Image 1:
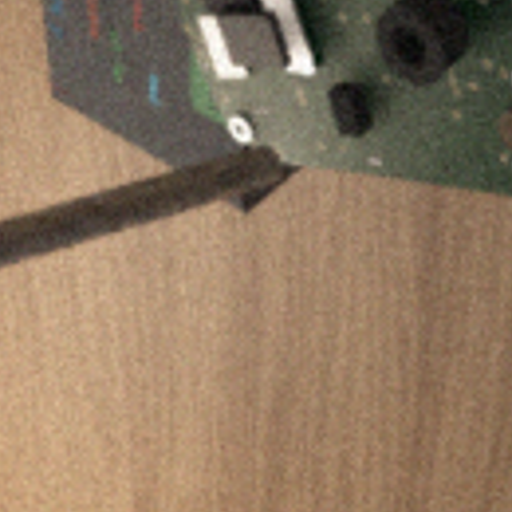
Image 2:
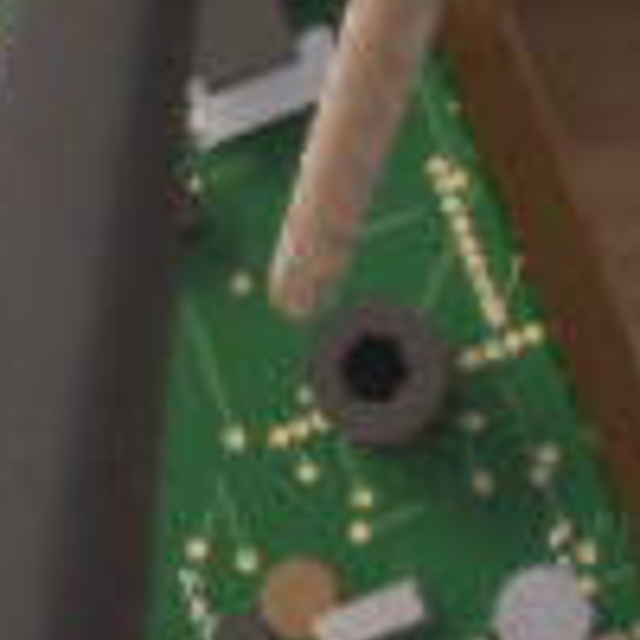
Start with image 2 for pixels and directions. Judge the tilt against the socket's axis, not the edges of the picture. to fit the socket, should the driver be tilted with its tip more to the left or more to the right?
right

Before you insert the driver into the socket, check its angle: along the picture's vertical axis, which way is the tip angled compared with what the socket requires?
Down

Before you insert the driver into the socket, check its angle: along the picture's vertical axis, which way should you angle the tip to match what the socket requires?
Up

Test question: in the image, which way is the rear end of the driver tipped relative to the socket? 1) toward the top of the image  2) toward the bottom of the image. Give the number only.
1

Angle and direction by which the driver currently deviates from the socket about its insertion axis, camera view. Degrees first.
21.1° clockwise

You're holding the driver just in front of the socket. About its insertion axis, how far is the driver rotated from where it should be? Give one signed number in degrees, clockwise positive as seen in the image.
+21.1°
